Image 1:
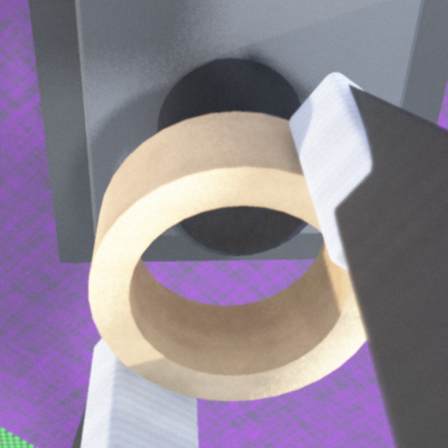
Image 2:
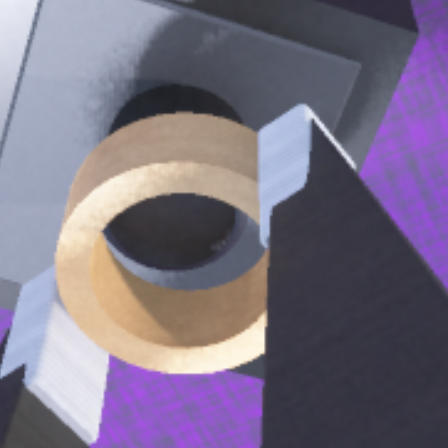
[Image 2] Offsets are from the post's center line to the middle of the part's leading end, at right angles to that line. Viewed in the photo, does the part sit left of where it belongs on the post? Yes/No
No

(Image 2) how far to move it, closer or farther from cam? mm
farther, 2.1 mm

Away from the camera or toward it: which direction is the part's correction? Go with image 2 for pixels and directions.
Away from the camera.

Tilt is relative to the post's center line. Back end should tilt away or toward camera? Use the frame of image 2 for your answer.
toward

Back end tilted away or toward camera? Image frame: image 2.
away

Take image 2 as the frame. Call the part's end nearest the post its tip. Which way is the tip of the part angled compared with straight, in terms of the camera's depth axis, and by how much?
Toward the camera, 2°
